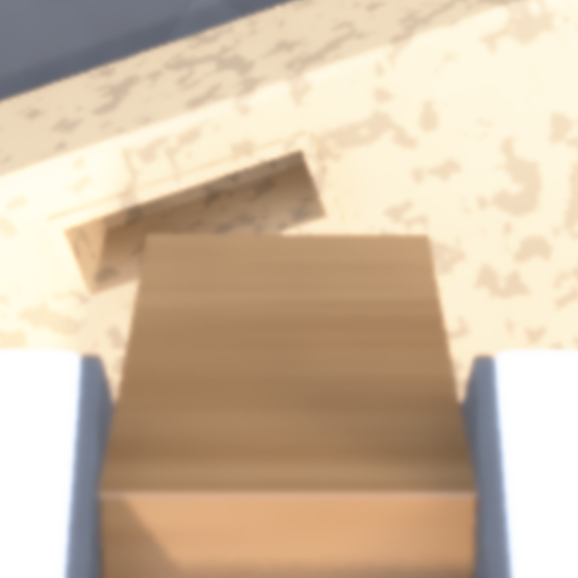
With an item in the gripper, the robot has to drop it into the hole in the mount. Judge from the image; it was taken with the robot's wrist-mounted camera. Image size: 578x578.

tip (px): [287, 269]
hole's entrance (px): [194, 223]
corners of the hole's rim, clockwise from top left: [61, 229], [301, 148], [328, 217], [89, 296]
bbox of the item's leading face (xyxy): [147, 233, 428, 305]
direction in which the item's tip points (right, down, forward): [0.00, -0.25, 0.97]
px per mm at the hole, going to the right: 10.2
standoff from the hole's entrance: 18.4 mm
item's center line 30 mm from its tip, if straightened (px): [287, 463]
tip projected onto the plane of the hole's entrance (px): [287, 184]
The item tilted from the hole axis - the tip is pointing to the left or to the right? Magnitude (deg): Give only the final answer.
0°
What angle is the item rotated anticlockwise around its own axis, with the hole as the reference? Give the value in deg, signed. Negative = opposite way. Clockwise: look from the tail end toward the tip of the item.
-20
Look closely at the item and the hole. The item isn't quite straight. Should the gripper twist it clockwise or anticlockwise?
anticlockwise
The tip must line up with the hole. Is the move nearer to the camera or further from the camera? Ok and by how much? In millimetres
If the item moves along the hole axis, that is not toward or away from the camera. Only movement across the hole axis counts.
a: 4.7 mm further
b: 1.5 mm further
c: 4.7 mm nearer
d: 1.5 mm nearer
a
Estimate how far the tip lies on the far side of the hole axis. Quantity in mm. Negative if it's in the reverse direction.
-4.7
